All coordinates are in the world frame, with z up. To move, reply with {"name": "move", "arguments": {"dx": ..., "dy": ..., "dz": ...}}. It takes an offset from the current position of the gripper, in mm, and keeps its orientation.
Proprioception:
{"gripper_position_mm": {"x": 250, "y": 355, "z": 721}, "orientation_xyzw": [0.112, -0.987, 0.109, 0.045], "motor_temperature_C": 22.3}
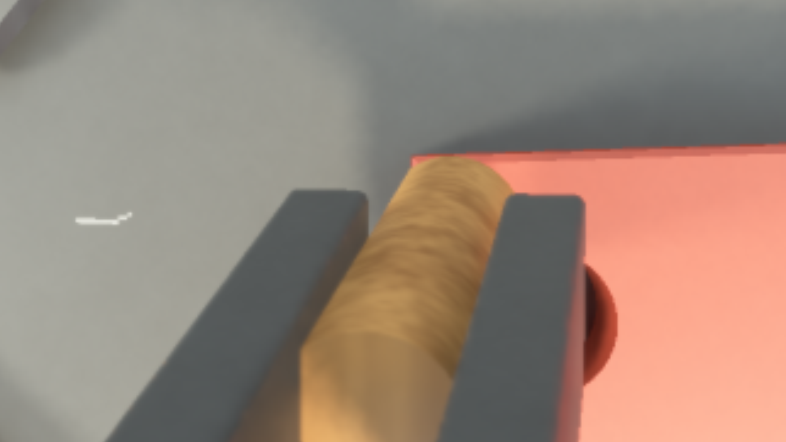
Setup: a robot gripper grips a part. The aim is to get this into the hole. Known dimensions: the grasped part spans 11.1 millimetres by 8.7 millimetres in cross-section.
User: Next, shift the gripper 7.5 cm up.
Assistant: {"name": "move", "arguments": {"dx": 0, "dy": 0, "dz": 75}}
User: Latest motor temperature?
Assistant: 22.3 C
